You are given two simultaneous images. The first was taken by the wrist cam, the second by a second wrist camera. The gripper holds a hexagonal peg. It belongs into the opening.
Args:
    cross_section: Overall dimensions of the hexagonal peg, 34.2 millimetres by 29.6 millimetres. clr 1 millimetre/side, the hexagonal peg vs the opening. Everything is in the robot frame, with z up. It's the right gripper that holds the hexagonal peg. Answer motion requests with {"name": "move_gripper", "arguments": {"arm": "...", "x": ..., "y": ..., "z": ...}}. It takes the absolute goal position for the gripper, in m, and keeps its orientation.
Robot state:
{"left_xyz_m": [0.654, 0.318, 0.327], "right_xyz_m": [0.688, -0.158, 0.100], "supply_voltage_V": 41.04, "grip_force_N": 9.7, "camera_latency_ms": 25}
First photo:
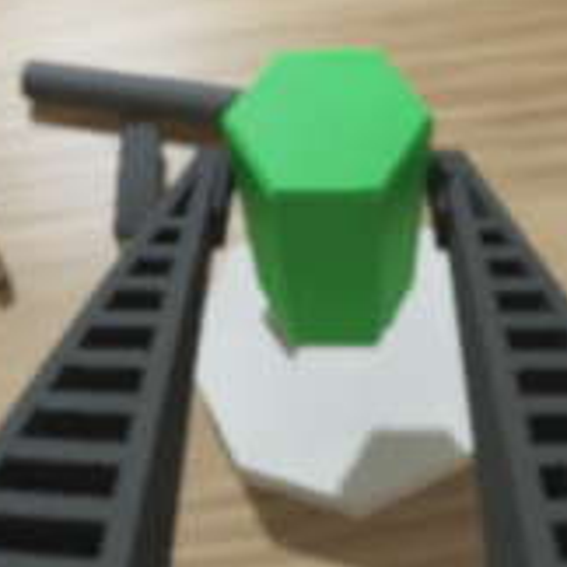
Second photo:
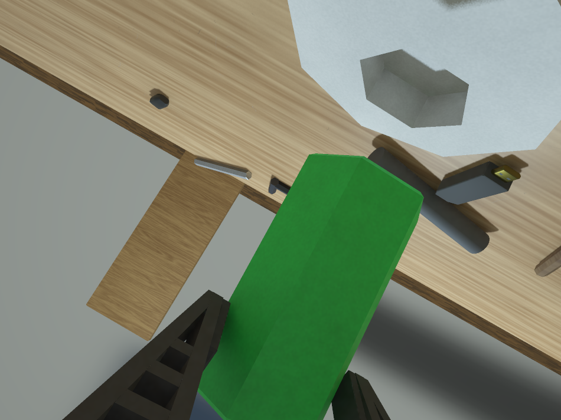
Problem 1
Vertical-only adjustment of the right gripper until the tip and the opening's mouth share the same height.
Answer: {"name": "move_gripper", "arguments": {"arm": "right", "x": 0.688, "y": -0.158, "z": 0.064}}
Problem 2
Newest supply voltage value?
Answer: 41.04 V
